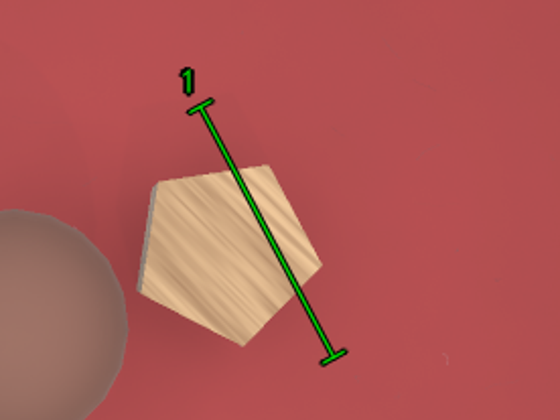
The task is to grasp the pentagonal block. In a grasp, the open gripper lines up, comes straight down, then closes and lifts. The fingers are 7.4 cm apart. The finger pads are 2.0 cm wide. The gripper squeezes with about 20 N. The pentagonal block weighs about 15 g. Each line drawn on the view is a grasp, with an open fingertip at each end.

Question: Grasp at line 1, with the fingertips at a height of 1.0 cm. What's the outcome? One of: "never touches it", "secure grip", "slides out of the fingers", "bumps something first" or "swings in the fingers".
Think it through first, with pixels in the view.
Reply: Open fingertips: [200, 106] and [333, 357]
Way in: clear.
The fingers overlap it by 0.8 cm from their tips.
Width at the pads: 3.8 cm
Once gripped, the pads press on it about 20° from head-on.
Weight: about 15 g
Center of mass: [220, 250], 1.3 cm horizontally from the middle of where it's gripped
The pads can hold that.
Answer: secure grip
